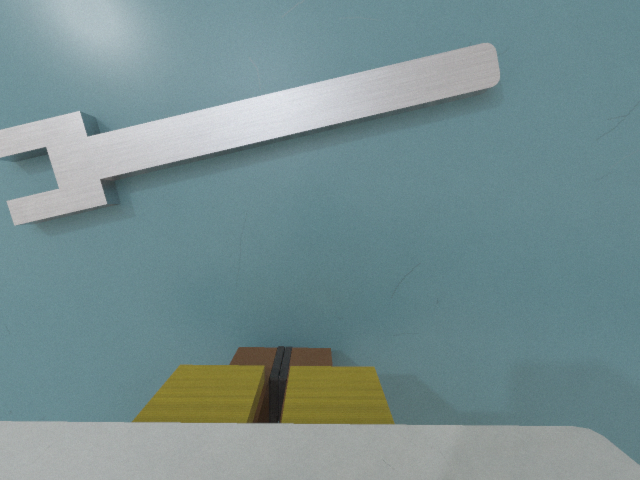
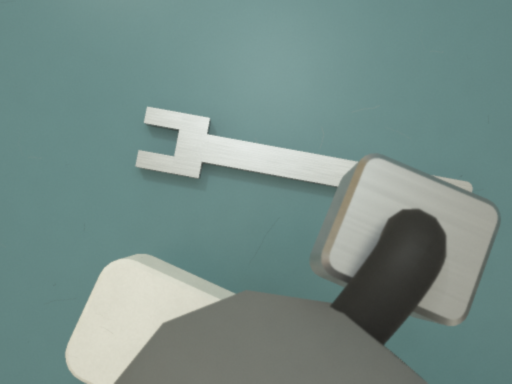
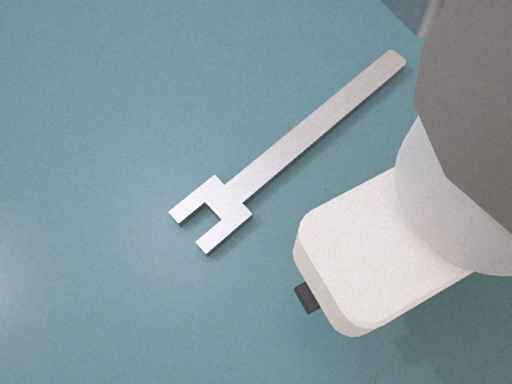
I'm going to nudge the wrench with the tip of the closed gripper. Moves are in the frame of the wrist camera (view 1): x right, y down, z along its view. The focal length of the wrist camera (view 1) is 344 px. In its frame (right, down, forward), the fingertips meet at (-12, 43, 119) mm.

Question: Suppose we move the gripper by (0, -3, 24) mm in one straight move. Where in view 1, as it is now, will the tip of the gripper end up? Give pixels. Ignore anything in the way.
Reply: (290, 338)

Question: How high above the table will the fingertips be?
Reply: -20 mm

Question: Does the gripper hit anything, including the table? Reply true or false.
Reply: true

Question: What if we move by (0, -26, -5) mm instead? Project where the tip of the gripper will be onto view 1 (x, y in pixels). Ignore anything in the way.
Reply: (283, 292)
